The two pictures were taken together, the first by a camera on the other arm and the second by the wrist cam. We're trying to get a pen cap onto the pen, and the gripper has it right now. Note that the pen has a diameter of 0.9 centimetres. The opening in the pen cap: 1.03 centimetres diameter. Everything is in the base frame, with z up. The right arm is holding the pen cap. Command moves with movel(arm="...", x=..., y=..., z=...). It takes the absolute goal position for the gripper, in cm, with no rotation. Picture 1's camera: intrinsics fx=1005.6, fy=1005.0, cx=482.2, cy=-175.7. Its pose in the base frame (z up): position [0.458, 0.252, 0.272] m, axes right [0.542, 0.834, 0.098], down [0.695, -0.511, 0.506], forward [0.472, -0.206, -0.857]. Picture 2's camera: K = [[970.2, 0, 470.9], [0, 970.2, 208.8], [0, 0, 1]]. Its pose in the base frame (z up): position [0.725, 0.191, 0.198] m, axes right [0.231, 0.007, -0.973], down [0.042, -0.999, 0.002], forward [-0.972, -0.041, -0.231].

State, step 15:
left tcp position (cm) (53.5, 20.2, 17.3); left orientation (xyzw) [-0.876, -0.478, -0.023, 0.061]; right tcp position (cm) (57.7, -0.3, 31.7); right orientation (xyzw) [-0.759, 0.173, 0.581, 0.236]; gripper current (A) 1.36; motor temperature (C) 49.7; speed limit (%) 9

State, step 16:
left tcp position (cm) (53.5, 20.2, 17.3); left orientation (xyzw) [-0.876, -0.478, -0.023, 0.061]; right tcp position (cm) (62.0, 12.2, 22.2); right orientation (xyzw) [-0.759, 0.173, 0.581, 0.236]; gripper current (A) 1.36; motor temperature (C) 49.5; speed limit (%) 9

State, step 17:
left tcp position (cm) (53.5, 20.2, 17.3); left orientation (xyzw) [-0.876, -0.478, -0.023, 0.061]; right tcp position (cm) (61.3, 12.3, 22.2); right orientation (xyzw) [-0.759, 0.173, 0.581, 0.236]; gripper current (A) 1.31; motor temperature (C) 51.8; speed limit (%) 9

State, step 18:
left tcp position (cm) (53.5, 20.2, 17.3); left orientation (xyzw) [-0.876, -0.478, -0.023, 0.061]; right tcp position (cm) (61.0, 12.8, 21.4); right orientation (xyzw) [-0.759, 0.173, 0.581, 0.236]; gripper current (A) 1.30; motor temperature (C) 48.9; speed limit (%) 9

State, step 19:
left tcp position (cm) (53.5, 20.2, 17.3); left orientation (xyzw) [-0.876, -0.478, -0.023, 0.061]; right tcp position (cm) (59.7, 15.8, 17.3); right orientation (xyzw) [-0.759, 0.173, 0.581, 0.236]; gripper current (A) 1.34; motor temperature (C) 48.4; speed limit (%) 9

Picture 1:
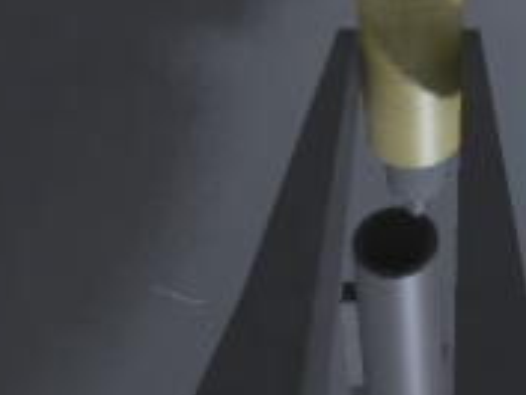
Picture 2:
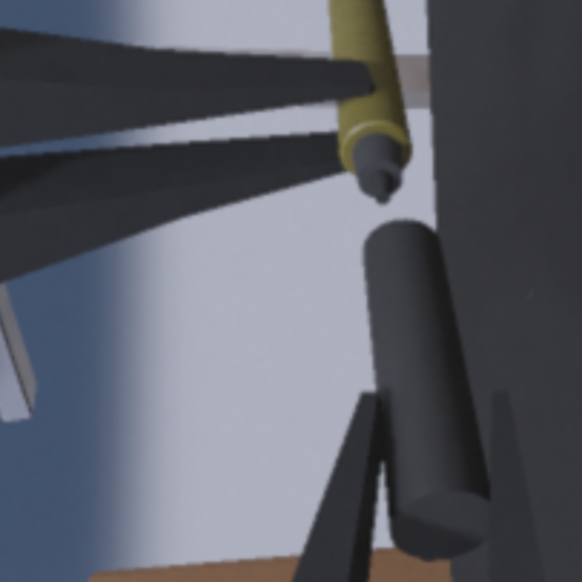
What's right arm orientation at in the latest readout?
[-0.759, 0.173, 0.581, 0.236]
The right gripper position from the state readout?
(59.7, 15.8, 17.3)
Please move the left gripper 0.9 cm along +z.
movel(arm="left", x=53.5, y=20.2, z=18.2)
